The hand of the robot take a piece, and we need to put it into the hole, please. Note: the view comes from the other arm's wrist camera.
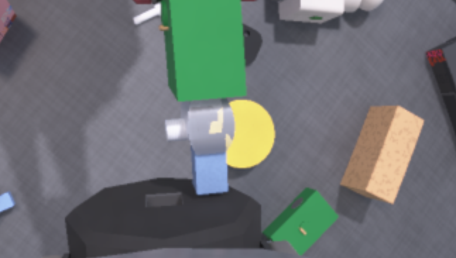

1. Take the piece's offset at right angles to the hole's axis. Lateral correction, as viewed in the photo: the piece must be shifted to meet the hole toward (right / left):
Left
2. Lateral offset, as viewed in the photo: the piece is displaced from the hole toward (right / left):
Right
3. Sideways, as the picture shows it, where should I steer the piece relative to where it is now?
Further left
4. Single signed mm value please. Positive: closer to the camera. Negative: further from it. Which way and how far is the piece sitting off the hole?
-2
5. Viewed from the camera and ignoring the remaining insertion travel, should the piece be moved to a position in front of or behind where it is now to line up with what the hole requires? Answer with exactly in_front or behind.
in_front
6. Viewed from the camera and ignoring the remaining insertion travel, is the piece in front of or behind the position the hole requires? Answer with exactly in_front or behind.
behind
